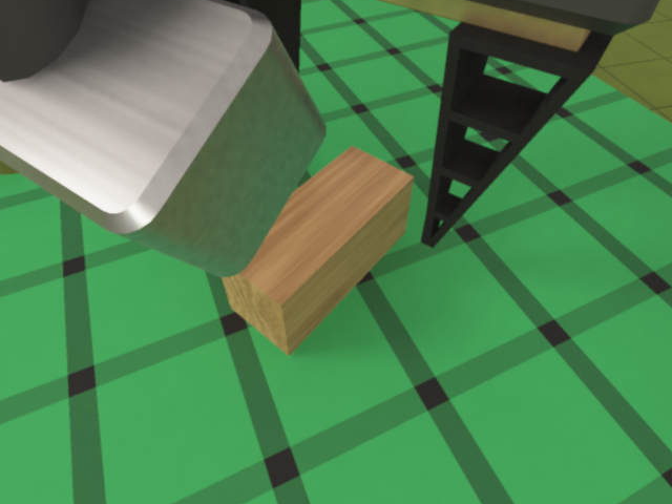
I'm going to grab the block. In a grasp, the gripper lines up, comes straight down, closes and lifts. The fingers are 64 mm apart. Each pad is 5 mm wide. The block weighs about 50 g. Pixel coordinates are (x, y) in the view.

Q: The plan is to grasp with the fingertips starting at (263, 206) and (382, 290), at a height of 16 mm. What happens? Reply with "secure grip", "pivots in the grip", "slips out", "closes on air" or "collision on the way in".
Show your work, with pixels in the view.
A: Way in: clear.
The fingers overlap it by 18 mm from their tips.
Width at the pads: 30 mm
Once gripped, the pads press on it head-on.
Weight: about 50 g
Center of mass: (323, 241), 3 mm horizontally from the middle of where it's gripped
The pads can hold that.
Answer: secure grip
